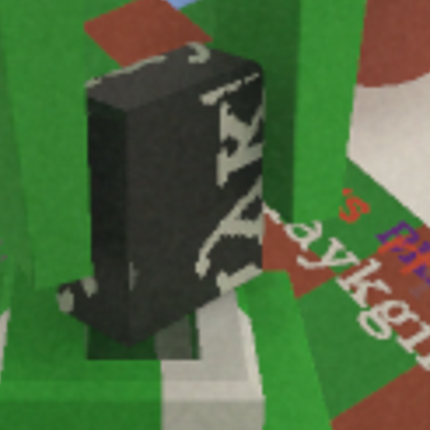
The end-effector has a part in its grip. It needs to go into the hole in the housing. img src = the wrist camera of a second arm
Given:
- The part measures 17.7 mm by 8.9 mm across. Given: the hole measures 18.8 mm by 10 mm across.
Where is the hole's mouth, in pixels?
x=141, y=298

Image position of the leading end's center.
x=162, y=297

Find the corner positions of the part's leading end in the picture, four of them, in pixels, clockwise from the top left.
x=72, y=316, x=191, y=253, x=249, y=280, x=129, y=348

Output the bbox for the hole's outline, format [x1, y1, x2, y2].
[85, 244, 201, 360]

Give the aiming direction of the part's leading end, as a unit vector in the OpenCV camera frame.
[0.02, 0.95, 0.32]

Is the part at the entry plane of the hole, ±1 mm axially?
Yes

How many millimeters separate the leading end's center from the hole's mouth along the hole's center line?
0.6 mm

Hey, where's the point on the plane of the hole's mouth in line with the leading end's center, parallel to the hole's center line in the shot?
x=162, y=303

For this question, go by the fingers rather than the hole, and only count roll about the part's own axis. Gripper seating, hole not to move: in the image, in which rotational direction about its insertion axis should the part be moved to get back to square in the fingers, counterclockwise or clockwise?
Clockwise

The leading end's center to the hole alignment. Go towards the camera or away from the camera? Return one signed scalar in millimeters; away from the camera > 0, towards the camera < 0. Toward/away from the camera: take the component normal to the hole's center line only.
0.8

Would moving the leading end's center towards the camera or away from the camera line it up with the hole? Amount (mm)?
0.8 mm away

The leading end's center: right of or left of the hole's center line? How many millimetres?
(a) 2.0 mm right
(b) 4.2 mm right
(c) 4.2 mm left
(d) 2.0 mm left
a

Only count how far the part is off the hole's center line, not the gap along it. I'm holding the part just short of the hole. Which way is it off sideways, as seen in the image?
Right.

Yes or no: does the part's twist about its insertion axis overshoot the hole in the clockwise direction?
Yes

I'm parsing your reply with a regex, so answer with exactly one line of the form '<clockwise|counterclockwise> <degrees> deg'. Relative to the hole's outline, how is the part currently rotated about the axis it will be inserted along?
clockwise 45 deg
